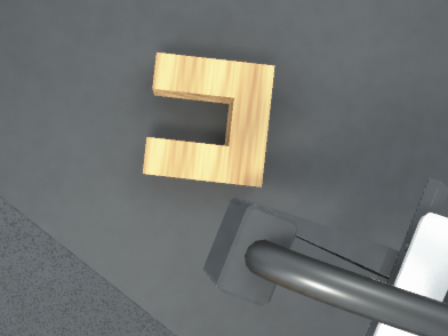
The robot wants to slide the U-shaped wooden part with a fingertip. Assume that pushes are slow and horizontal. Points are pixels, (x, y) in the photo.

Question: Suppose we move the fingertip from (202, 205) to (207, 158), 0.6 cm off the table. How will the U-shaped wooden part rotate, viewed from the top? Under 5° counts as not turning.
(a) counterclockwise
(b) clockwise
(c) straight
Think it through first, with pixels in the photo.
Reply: In the photo, it goes mostly up.
The center of mass is at (214, 122).
The push's line passes through the center of mass.
Pushing up, through the center of mass, slides it with almost no turn.
Answer: c
